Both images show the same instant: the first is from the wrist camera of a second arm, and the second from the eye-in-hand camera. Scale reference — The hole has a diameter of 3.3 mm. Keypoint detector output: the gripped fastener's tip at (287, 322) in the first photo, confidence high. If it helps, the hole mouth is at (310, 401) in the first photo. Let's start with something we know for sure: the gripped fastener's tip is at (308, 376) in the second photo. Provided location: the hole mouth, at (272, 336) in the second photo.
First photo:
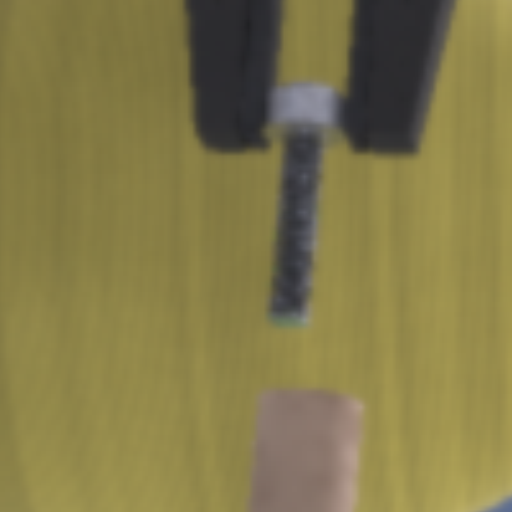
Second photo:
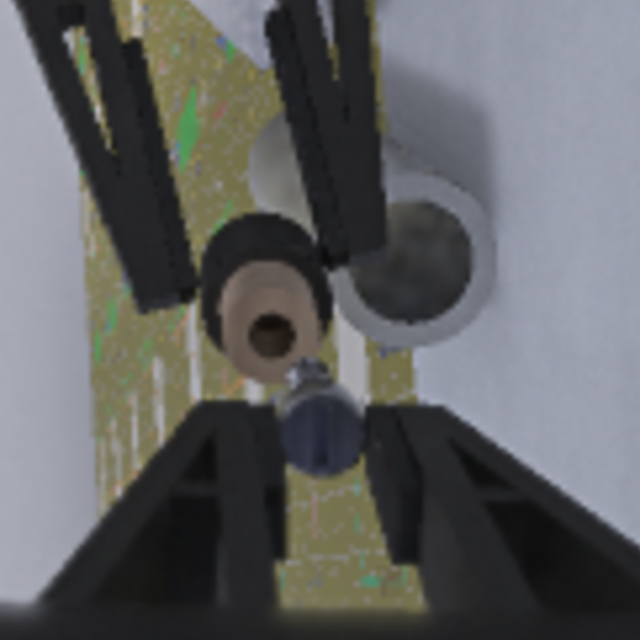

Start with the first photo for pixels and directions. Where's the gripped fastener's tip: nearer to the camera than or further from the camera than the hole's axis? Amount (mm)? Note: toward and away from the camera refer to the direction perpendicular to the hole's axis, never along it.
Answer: Further, 1.9 mm
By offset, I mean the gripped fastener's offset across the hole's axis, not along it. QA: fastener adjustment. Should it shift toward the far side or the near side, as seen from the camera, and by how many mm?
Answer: Near side, 1.9 mm
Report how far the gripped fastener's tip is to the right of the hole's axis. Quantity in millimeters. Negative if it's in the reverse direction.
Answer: -2.0
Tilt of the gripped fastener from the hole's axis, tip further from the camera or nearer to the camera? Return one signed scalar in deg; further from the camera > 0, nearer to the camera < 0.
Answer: 0
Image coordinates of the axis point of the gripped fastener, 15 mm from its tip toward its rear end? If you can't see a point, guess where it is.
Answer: (306, 117)
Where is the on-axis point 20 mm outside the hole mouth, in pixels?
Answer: (335, 122)
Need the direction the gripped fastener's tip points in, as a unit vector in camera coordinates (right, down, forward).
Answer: [-0.10, 0.97, -0.24]
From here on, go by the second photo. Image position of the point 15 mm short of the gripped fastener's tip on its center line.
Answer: (321, 429)
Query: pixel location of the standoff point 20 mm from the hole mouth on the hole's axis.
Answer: (283, 403)
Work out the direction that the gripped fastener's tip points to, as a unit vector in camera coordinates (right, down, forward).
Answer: [0.01, -0.13, 0.99]
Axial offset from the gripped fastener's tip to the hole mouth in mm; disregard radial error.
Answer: 5.9 mm
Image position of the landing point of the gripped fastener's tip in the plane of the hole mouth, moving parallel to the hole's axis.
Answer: (304, 357)
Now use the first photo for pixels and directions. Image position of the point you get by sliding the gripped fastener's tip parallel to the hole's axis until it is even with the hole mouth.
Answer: (280, 405)
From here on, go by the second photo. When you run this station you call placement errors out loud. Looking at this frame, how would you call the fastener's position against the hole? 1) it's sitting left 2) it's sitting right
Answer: 2
